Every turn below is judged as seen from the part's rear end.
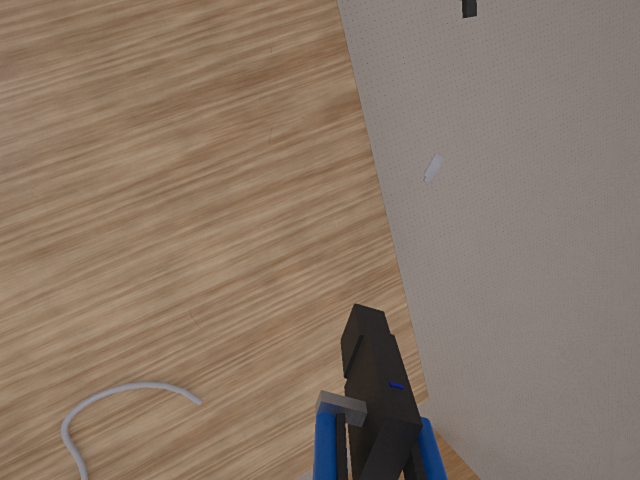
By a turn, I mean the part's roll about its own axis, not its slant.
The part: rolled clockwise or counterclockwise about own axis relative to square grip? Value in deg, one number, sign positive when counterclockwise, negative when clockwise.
-15
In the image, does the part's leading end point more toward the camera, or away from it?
away
